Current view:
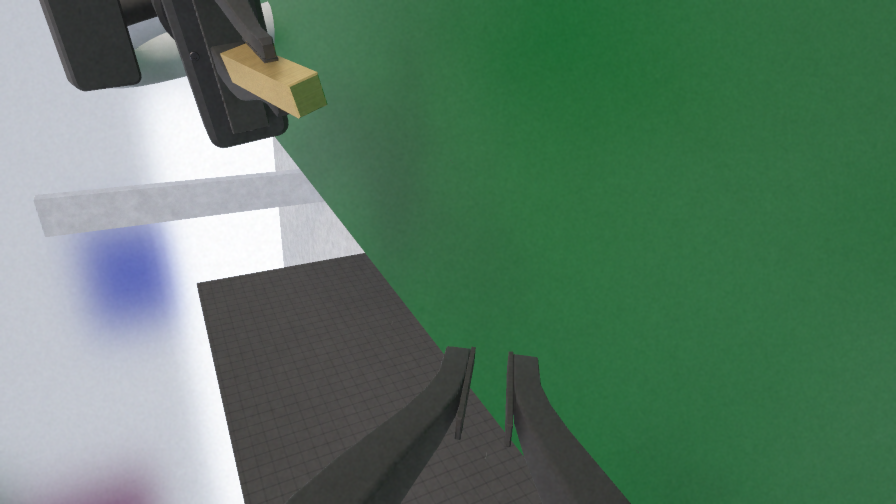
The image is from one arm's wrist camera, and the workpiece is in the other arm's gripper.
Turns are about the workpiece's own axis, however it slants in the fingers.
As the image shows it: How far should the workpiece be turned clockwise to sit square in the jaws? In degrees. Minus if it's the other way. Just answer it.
+8
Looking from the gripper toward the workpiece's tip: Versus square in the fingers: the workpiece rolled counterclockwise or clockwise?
Clockwise
